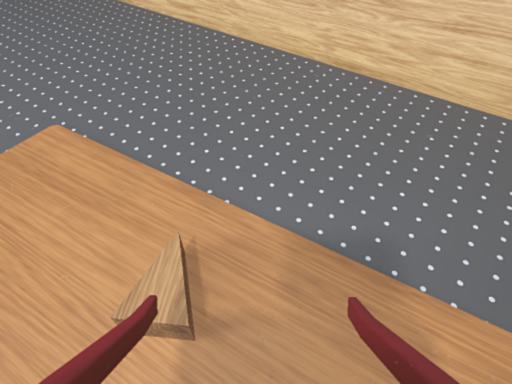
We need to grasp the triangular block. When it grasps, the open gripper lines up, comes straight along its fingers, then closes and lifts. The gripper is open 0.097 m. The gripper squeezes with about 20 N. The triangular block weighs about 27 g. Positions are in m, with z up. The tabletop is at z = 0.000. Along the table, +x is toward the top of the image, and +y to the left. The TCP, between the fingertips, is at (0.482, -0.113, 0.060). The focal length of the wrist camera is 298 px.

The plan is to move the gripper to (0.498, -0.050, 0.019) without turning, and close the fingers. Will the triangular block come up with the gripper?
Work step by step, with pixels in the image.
Open fingertips: (80, 305) and (230, 306)
Their height above the table: 0.019 m
Way in: clear.
The fingers overlap it by 0.019 m from their tips.
Width at the pads: 0.046 m
Once gripped, the pads press on it head-on.
Weight: about 27 g
Center of mass: (165, 296)
The pads can hold that.
Answer: Yes.
